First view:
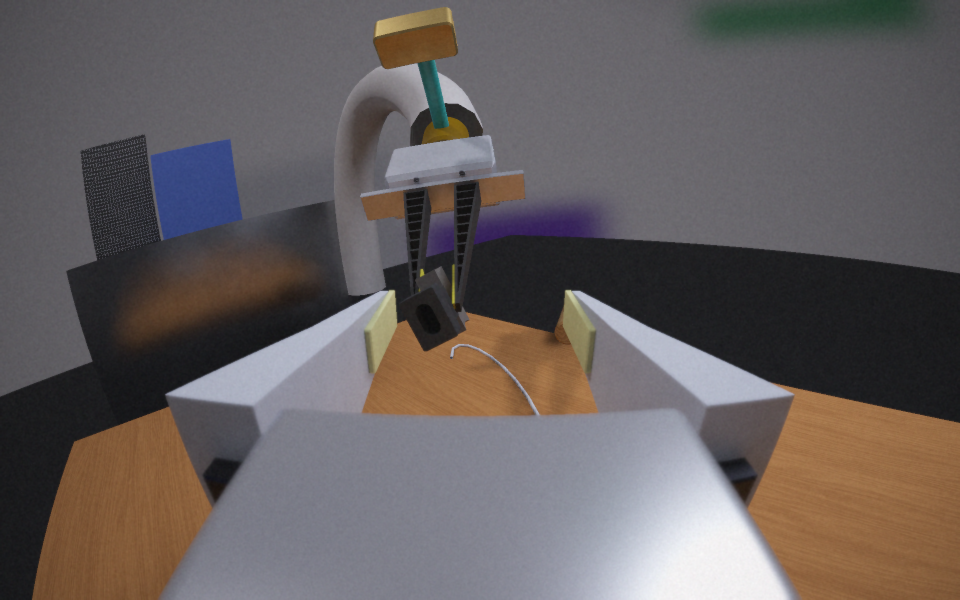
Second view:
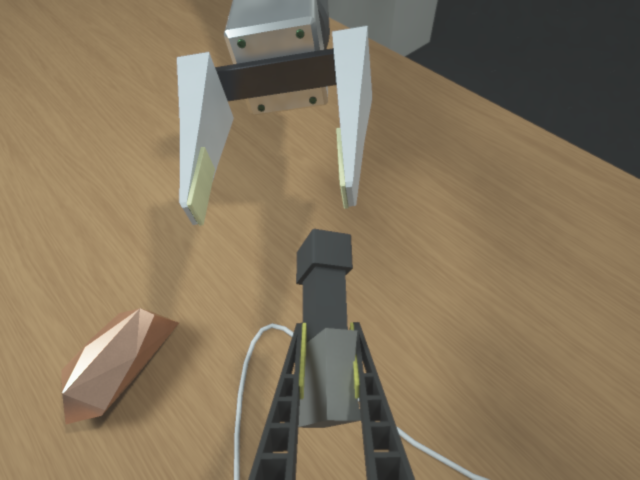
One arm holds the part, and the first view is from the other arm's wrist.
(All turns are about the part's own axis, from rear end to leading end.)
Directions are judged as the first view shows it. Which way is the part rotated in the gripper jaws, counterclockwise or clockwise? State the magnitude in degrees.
20.2 degrees counterclockwise
